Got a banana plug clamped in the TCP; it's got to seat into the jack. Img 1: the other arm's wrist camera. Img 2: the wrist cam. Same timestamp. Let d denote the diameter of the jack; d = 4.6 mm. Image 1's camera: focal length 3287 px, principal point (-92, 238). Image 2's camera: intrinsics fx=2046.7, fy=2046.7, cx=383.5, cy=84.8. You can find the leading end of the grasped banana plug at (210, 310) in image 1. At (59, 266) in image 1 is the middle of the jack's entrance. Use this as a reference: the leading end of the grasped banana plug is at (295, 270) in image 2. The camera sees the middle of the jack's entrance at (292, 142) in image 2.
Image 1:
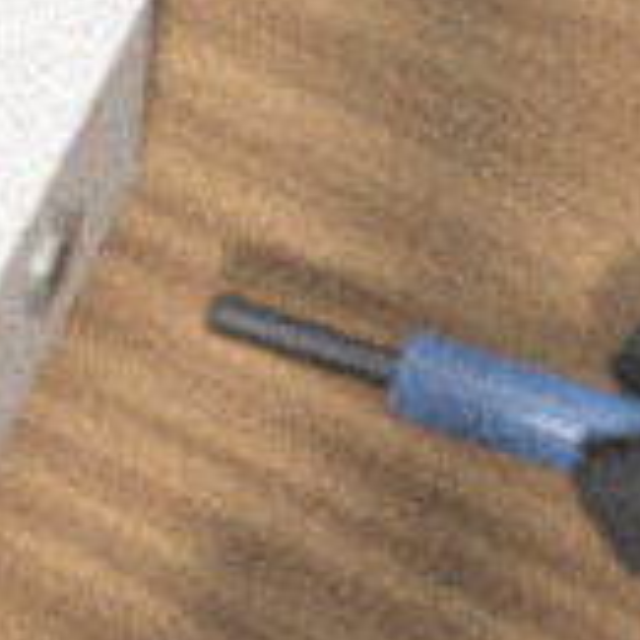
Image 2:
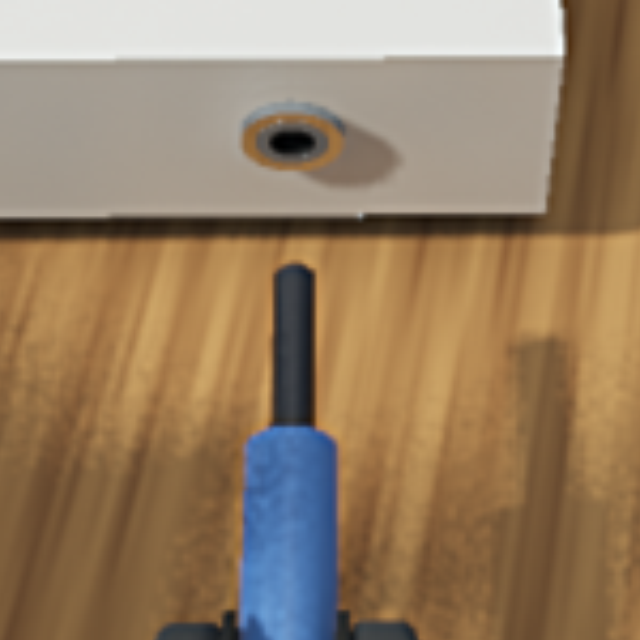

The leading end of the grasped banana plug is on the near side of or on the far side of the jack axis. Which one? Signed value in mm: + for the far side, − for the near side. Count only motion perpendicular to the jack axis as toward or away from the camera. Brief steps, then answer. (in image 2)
Image 2: tip at (295, 270), jack at (292, 142)
Image 1: tip at (210, 310), jack at (59, 266)
Let g be the gap along the axis, d the offset away from image 2's camera, and s the offset to the right in image 2
s ≈ 0.5 mm
In image 2 it looks 11.8 mm out along the axis: 0.82 g + 0.57 d = 11.8
In image 1 it looks -0.4 mm across the axis (down is positive): 0.64 d - 0.77 s = -0.4
Solving: g = 14.4 mm, d = 0.0 mm
Answer: 0.0

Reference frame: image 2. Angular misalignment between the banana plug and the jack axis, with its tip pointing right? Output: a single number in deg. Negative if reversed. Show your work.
Tip at (295, 270)
30 mm back along its center line: (289, 577)
If it were straight, that would be at (289, 577)
The difference has a component of 0.0 px left
At about 11.94 px/mm, that's 0.0 / 11.94 = 0.0 mm
Its back end leans asin(0.0 / 30) = 0° that way
Answer: 0
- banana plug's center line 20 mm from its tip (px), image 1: (423, 380)
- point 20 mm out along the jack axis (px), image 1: (267, 334)
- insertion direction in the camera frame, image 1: [-0.92, -0.30, 0.25]
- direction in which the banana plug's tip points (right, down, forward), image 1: [-0.92, -0.30, 0.25]
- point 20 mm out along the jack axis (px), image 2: (288, 323)
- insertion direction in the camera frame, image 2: [-0.01, -0.81, 0.59]
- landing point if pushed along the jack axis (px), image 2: (297, 142)
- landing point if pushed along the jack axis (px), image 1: (61, 262)
